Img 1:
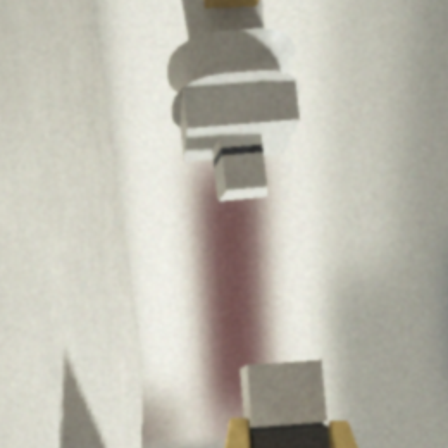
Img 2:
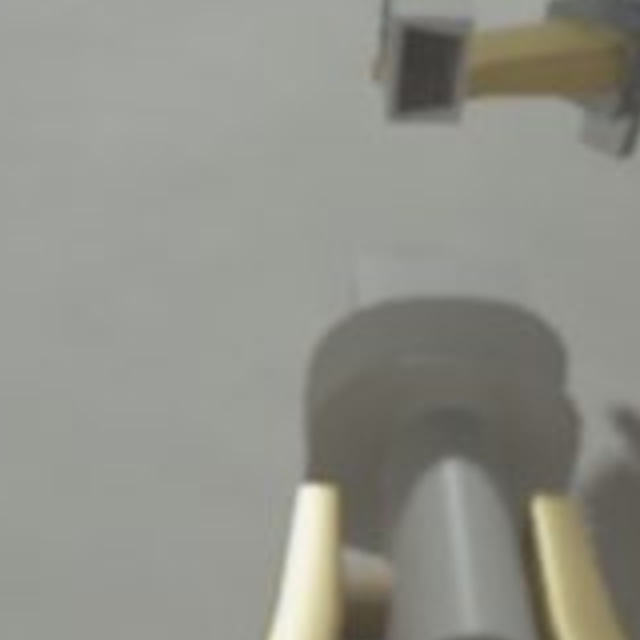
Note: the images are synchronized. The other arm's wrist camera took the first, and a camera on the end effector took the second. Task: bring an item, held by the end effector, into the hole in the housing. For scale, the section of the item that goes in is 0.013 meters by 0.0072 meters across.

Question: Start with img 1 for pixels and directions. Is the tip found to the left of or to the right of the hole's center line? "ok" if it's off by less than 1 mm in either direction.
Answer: Left
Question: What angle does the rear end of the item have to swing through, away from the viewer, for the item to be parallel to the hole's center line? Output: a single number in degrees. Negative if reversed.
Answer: 1.5
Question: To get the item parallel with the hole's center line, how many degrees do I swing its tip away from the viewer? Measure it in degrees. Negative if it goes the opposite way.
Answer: -1.5
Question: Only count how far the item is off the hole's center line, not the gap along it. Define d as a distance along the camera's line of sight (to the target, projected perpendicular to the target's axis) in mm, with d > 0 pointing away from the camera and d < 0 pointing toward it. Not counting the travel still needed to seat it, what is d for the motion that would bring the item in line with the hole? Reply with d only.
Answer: -2.4
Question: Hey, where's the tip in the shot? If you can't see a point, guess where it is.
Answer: [244, 193]
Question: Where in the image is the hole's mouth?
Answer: [279, 364]
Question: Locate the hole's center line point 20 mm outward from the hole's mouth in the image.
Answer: [272, 283]
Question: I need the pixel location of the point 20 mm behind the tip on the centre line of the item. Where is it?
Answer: [235, 116]
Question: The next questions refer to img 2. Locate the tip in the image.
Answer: [418, 275]
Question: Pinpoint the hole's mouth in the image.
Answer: [428, 71]
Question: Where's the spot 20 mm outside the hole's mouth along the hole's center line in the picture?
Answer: [437, 144]
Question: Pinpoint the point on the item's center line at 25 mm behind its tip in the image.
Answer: [433, 415]
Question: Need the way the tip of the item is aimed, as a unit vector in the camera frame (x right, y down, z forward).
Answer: [0.04, -0.70, 0.71]
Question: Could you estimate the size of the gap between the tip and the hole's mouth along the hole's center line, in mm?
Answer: 44.0
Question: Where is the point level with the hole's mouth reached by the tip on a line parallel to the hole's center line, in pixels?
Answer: [403, 97]
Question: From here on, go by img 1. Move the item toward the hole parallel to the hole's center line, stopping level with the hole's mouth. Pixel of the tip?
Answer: [259, 366]
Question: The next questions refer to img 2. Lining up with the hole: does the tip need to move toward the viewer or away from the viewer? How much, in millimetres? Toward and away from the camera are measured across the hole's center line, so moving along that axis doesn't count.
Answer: 3.7 mm toward
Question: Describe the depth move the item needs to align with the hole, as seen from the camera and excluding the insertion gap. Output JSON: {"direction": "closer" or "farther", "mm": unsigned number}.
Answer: {"direction": "closer", "mm": 3.7}
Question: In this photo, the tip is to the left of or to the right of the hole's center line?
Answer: Left
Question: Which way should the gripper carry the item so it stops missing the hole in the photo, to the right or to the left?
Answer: It should carry it to the right.
